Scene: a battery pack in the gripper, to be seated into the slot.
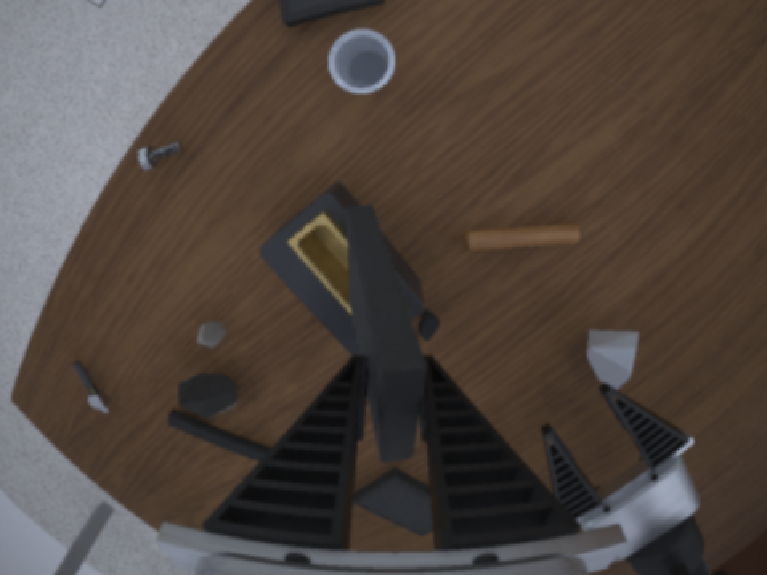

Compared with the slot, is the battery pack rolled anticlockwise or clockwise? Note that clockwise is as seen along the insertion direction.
Clockwise

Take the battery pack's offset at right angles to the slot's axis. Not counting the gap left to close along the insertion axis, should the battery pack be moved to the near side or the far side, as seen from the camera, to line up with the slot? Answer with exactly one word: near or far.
far

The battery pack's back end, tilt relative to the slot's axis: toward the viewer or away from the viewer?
Away

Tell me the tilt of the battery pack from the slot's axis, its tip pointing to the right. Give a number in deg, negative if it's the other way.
-17

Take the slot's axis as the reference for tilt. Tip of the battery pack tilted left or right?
Left

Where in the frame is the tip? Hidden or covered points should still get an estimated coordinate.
[360, 257]

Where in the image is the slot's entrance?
[349, 280]

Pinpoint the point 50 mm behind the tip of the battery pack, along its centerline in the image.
[379, 337]

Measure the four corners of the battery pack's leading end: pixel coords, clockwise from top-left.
[347, 207], [371, 205], [371, 300], [351, 302]

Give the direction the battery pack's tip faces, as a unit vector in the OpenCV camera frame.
[-0.19, -0.55, 0.81]

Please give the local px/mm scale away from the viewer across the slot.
1.9

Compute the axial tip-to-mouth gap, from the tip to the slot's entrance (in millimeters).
8.2 mm

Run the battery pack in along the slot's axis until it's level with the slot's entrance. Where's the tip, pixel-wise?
[362, 251]

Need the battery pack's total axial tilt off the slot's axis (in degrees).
20°
